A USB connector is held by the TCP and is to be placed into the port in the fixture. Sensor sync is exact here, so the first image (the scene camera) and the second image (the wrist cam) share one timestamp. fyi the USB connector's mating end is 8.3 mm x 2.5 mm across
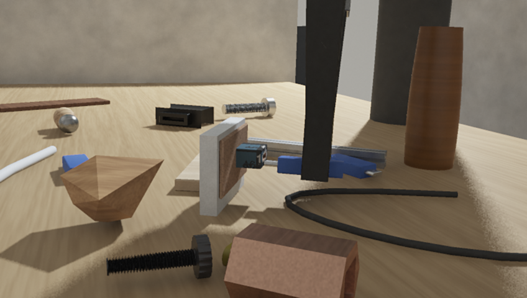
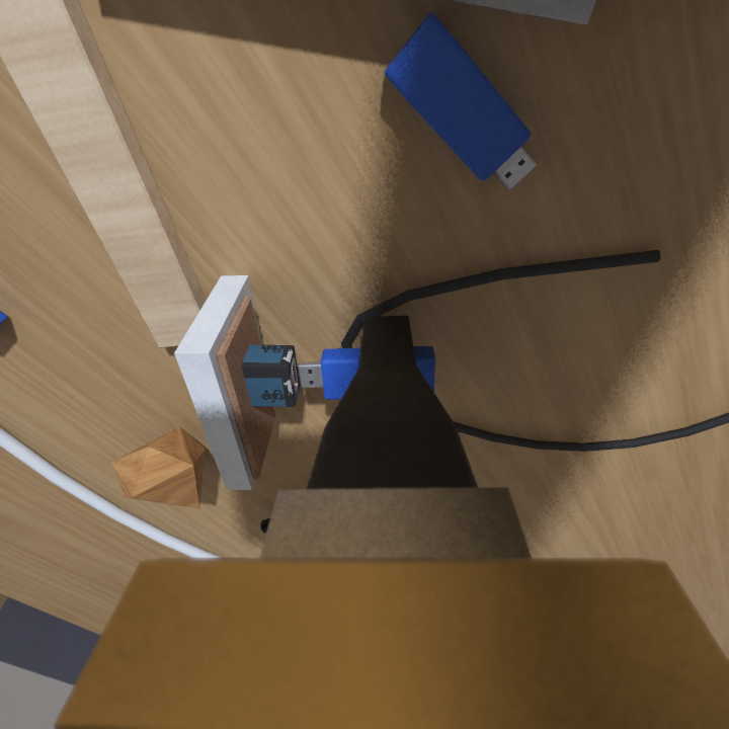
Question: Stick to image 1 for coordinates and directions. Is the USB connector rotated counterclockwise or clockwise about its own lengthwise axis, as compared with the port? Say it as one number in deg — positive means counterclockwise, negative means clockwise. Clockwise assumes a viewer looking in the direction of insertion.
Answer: -9
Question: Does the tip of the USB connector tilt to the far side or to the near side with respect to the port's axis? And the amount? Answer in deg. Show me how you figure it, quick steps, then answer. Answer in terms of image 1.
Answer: If it were straight, the USB connector would be seen about 80° from end-on
It's seen about 82° from end-on
Its rear end leans 82 - 80 = 2° to the far side, so its tip points to the near side
=> Near side, 2 degrees
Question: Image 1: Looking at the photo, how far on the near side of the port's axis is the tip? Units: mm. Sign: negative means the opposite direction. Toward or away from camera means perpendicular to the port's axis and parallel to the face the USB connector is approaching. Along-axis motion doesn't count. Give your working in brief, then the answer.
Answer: Image 1: tip at [264, 163], port at [264, 156]
Image 2: tip at [300, 375], port at [294, 376]
Let g be the gap along the axis, d the offset away from image 1's camera, and s the offset downward in image 1
s ≈ 3.3 mm
In image 1 it looks 0.5 mm out along the axis: 0.98 g + 0.18 d = 0.5
In image 2 it looks -0.4 mm across the axis (down is positive): -0.89 d - 0.46 s = -0.4
Solving: g = 0.7 mm, d = -1.3 mm
=> +1.3
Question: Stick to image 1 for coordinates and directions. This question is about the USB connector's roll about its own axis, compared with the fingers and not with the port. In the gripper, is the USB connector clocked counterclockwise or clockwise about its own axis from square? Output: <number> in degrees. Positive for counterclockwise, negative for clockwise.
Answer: 0
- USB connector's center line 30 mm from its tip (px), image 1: [326, 168]
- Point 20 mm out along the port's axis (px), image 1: [304, 159]
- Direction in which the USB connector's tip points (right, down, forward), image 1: [-0.99, -0.08, 0.15]
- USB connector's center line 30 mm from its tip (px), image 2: [404, 372]
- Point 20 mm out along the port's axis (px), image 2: [365, 377]
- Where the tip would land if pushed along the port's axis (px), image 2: [297, 375]
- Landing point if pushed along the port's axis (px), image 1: [263, 162]
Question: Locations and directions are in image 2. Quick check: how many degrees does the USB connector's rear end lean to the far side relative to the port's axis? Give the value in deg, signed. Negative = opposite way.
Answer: 0
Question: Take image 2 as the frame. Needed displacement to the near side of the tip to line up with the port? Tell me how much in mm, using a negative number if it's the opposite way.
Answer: +3.5
